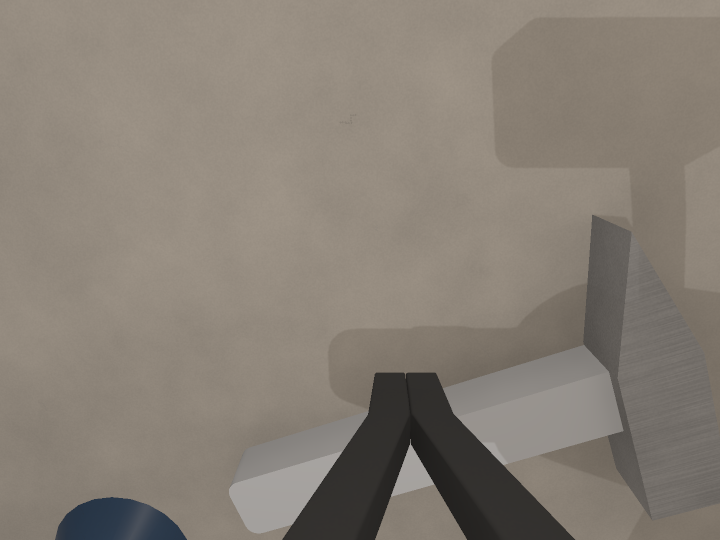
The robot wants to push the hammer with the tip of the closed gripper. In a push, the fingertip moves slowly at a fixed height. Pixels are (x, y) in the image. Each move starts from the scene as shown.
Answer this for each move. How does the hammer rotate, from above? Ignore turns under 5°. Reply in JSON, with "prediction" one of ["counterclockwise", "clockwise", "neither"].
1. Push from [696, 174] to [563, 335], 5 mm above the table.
{"prediction": "counterclockwise"}
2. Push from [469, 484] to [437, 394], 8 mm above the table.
{"prediction": "clockwise"}
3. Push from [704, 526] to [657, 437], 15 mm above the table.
{"prediction": "neither"}
